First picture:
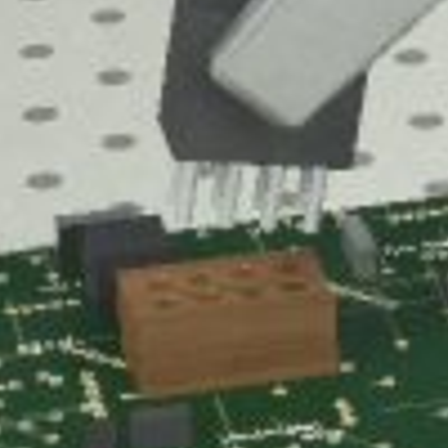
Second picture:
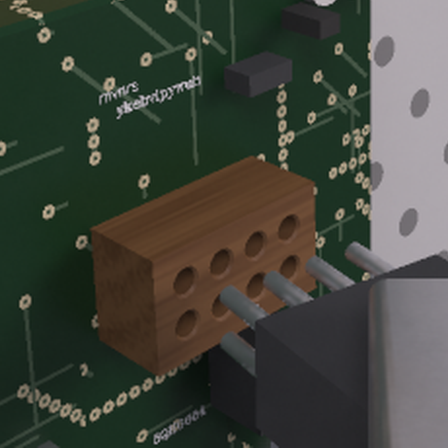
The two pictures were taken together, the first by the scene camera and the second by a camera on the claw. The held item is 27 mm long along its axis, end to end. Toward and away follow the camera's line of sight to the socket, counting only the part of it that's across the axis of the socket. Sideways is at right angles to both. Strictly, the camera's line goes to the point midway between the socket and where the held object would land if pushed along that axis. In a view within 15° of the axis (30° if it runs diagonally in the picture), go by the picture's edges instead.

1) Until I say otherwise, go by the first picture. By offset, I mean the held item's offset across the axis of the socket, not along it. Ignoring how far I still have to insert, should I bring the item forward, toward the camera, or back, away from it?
I should bring it back.
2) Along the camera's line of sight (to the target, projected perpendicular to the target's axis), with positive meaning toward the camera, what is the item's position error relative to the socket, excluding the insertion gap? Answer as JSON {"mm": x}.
{"mm": 2.4}
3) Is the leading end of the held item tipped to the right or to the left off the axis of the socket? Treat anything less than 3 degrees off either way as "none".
left
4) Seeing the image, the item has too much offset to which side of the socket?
The right
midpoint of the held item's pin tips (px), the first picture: (243, 216)
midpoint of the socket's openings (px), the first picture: (225, 284)
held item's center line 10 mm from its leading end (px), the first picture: (255, 138)
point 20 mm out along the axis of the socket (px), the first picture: (217, 131)
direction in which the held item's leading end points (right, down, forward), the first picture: [-0.14, 0.93, 0.34]
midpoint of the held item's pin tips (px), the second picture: (292, 295)
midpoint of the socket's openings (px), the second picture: (239, 275)
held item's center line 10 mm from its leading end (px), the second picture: (353, 340)
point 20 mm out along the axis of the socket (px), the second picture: (382, 349)
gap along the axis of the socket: 10.0 mm
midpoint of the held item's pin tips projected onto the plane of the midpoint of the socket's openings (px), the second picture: (224, 260)
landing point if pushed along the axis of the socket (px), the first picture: (246, 292)
